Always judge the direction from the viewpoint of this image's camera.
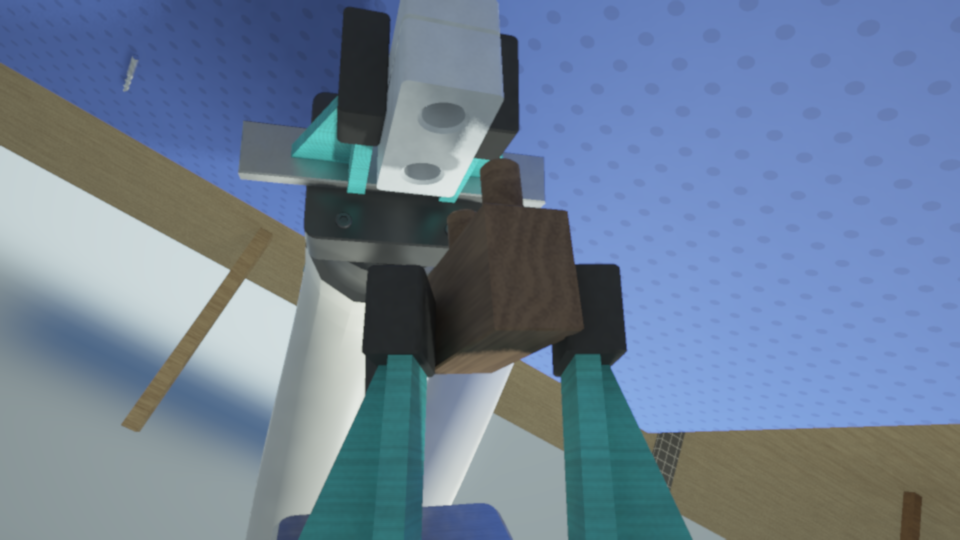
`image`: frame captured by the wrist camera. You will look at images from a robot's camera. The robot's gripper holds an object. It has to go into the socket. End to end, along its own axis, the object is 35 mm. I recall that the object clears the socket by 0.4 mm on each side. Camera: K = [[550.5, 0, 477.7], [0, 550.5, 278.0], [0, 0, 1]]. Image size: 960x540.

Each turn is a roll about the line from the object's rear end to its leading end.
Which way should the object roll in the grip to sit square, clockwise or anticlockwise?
Anticlockwise
